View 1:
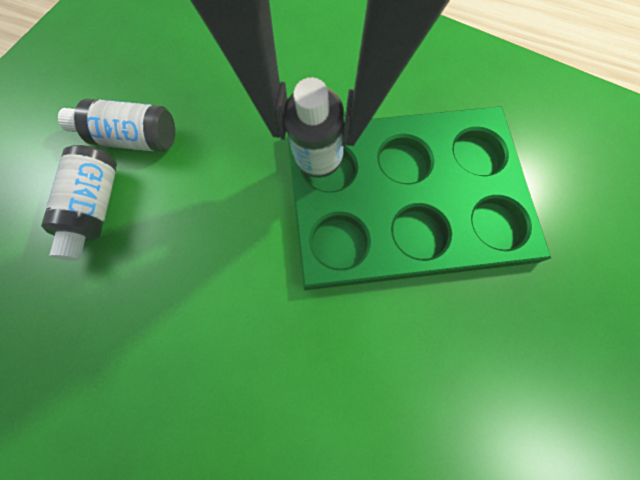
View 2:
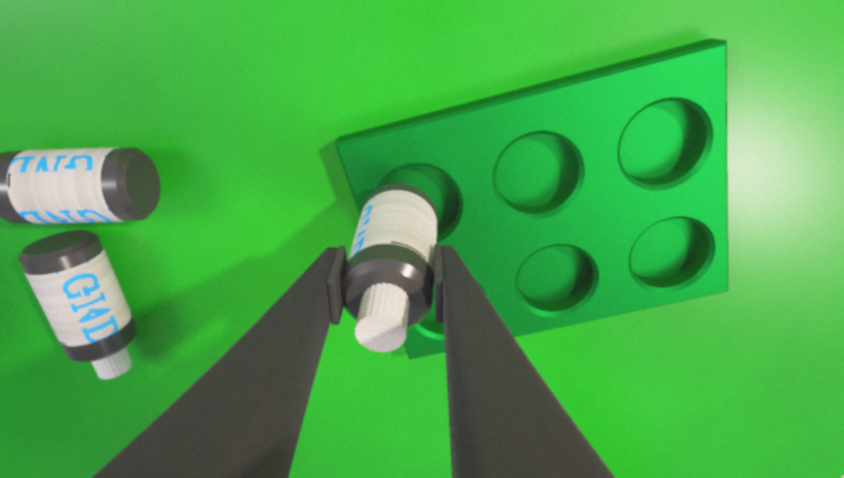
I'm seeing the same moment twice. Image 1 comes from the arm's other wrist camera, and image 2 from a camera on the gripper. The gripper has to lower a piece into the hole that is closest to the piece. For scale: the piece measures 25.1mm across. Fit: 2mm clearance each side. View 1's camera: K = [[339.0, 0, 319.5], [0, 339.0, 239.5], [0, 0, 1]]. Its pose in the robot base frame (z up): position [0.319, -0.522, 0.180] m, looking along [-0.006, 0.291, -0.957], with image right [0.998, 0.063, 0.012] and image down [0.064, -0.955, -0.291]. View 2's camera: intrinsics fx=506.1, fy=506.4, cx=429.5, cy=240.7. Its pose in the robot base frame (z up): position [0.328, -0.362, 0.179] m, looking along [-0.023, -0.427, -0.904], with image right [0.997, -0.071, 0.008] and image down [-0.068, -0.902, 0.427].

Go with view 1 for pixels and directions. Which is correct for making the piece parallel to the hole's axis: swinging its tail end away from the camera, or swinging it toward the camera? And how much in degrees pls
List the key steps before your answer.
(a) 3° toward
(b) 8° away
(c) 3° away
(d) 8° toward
Leading end at (319, 156)
50 mm back along its center line: (312, 105)
If it were straight, that would be at (320, 89)
The difference has a component of 14.8 px toward the camera
At about 2.13 px/mm, that's 14.8 / 2.13 = 6.9 mm
Its tail end leans asin(6.9 / 50) = 8° that way, so its leading end points away from the camera
Final answer: b

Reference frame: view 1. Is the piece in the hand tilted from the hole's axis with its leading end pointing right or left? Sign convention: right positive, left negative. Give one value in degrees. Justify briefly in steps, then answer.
Leading end at (319, 156)
50 mm back along its center line: (312, 105)
If it were straight, that would be at (320, 89)
The difference has a component of 7.1 px left
At about 2.56 px/mm, that's 7.1 / 2.56 = 2.8 mm
Its tail end leans asin(2.8 / 50) = 3° that way, so its leading end points right
Final answer: 3

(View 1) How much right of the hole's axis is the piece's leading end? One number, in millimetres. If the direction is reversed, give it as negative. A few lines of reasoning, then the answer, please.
Leading end at (319, 156), hole at (329, 166)
Gap along the axis ≈ 7.9 mm
Pushed straight in, it lands at (318, 164)
Its miss has a component of 10.5 px left
Scale that way ≈ 1.8 px/mm
Offset = 10.5 / 1.8 = 5.8 mm
Final answer: -5.8

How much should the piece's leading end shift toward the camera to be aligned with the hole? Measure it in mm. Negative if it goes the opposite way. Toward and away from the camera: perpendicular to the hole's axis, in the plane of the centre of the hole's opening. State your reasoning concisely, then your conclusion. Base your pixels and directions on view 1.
View 1: leading end at (319, 156), hole at (329, 166)
View 2: leading end at (400, 213), hole at (417, 206)
Let g be the gap along the axis, d the offset away from view 1's camera, and s the offset to the right in view 1
s ≈ -5.8 mm
In view 1 it looks 4.5 mm out along the axis: 0.49 g + 0.87 d + 0.03 s = 4.5
In view 2 it looks 2.7 mm out along the axis: 0.36 g - 0.92 d - 0.12 s = 2.7
Solving: g = 7.9 mm, d = 0.9 mm
Final answer: 0.9
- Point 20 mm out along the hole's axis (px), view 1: (330, 146)
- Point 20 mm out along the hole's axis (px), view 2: (417, 229)
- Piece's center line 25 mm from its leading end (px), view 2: (393, 255)
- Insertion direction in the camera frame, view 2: [-0.01, -0.43, 0.90]
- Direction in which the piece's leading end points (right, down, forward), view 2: [0.04, -0.55, 0.83]
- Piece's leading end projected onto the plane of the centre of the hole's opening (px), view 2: (401, 205)
